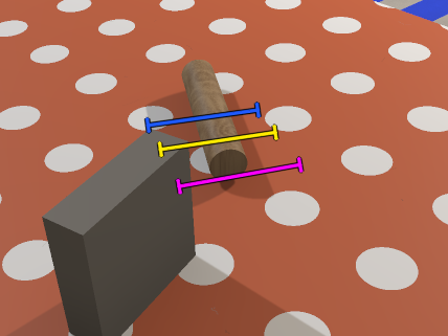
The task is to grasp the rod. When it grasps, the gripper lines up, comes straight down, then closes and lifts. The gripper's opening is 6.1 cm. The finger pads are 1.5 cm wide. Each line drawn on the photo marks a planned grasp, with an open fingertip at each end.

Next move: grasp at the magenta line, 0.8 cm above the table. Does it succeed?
No.
